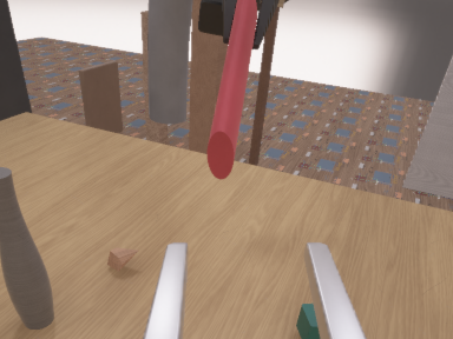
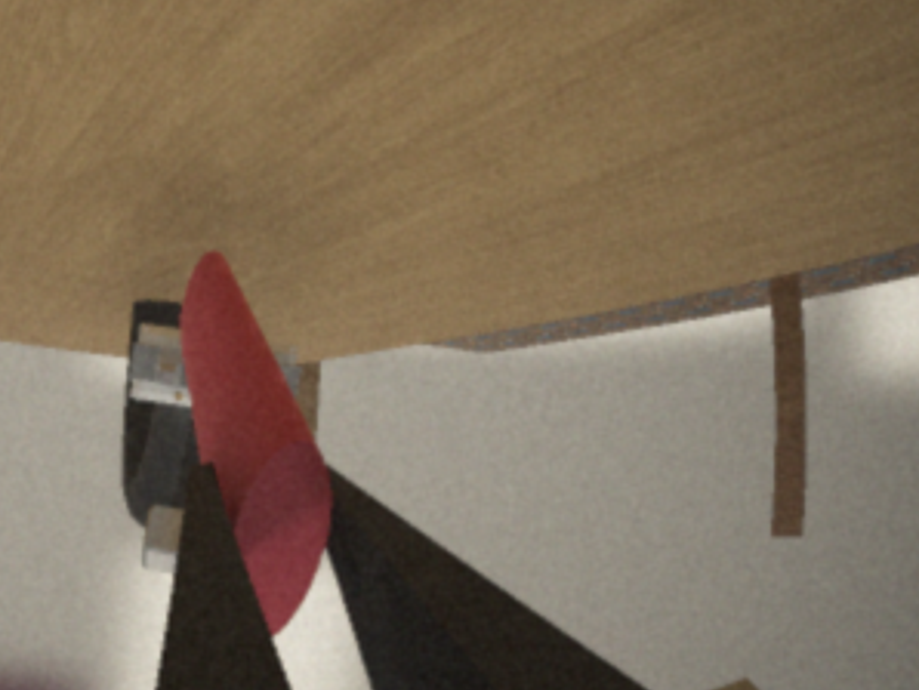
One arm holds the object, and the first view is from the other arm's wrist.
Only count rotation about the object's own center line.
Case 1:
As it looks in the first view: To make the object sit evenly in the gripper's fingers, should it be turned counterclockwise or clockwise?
clockwise

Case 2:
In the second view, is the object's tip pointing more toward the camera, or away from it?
away
